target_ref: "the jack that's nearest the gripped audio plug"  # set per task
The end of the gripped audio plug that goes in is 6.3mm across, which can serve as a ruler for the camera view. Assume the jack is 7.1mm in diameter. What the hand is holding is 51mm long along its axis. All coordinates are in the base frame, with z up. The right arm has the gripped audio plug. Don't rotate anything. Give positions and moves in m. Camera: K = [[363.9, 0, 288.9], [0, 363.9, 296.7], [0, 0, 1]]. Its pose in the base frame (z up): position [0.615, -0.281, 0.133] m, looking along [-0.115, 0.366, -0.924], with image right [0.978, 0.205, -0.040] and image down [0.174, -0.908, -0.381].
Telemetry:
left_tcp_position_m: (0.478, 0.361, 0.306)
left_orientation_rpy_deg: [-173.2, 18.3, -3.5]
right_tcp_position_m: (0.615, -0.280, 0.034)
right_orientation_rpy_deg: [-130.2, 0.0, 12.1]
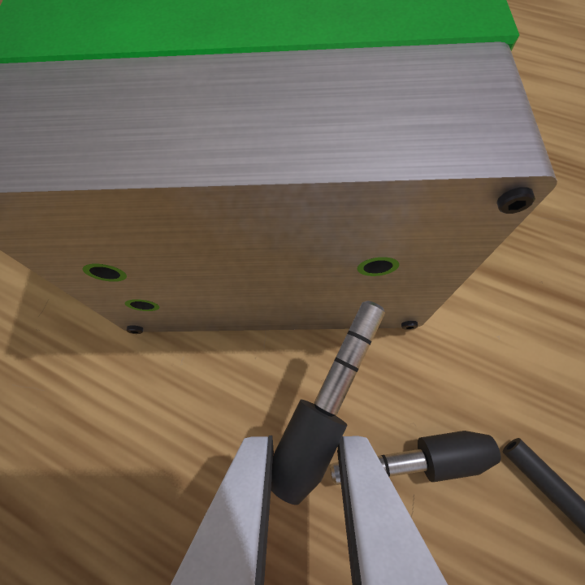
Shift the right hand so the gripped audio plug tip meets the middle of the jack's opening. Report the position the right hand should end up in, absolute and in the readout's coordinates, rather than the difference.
(0.614, -0.273, 0.041)
